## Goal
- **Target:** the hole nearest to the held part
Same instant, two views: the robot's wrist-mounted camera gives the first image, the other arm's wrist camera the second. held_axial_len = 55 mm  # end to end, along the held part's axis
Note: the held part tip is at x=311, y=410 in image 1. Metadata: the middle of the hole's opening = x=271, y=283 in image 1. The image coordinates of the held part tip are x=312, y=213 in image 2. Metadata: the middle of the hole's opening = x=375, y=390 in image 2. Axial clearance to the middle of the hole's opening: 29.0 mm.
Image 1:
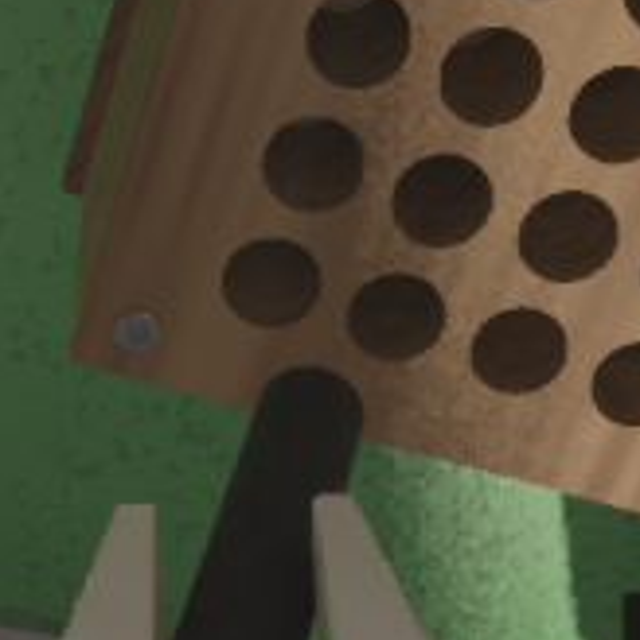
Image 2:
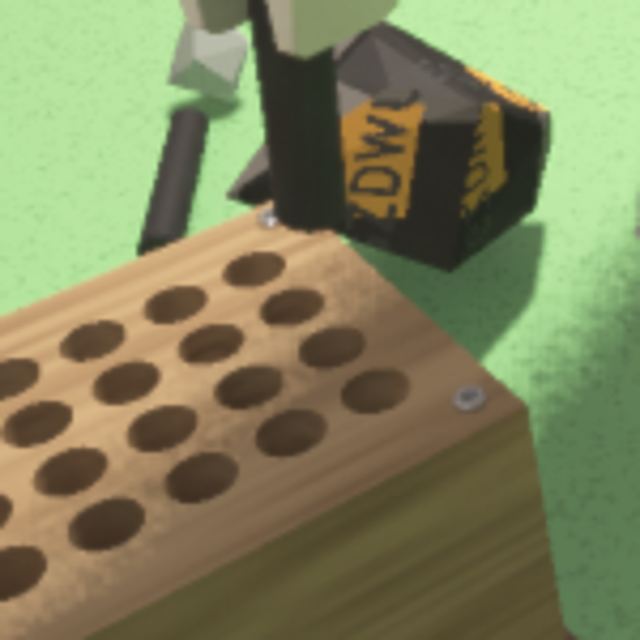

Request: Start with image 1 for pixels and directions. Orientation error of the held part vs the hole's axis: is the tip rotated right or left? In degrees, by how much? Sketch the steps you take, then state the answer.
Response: Tip at x=311, y=410
30 mm back along its center line: x=256, y=592
If it were straight, that would be at x=334, y=606
The difference has a component of 76.7 px left
At about 13.82 px/mm, that's 76.7 / 13.82 = 5.5 mm
Its tail end leans asin(5.5 / 30) = 11° that way, so its tip points right
So: right, 11 degrees

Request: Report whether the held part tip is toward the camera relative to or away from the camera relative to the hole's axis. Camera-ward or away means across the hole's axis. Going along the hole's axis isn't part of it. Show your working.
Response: Image 1: tip at x=311, y=410, hole at x=271, y=283
Image 2: tip at x=312, y=213, hole at x=375, y=390
Let g be the gap along the axis, d the offset away from image 1's camera, and s the offset to the right in image 1
s ≈ 2.4 mm
In image 1 it looks 11.0 mm out along the axis: 0.42 g + 0.91 d - 0.01 s = 11.0
In image 2 it looks 23.4 mm out along the axis: 0.79 g + 0.43 d + 0.44 s = 23.4
Solving: g = 29.0 mm, d = -1.3 mm
So: toward

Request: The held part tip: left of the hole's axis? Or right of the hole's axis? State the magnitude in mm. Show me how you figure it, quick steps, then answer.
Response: Tip at x=311, y=410, hole at x=271, y=283
Gap along the axis ≈ 29.0 mm
Pushed straight in, it lands at x=295, y=267
Its miss has a component of 25.4 px right
Scale that way ≈ 10.4 px/mm
Offset = 25.4 / 10.4 = 2.4 mm
So: right, 2.4 mm

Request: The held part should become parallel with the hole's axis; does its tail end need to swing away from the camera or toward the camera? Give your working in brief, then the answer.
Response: Tip at x=311, y=410
30 mm back along its center line: x=256, y=592
If it were straight, that would be at x=334, y=606
The difference has a component of 17.2 px toward the camera
At about 11.44 px/mm, that's 17.2 / 11.44 = 1.5 mm
Its tail end leans asin(1.5 / 30) = 3° that way, so its tip points away from the camera
So: away
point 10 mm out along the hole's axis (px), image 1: x=275, y=329
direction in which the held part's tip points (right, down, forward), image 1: [0.19, -0.48, 0.86]
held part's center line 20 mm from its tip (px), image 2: x=297, y=85
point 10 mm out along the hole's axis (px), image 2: x=362, y=332
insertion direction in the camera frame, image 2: [0.09, 0.82, 0.57]
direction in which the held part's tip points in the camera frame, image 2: [-0.05, 0.73, 0.68]
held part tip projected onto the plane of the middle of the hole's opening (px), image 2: x=355, y=392
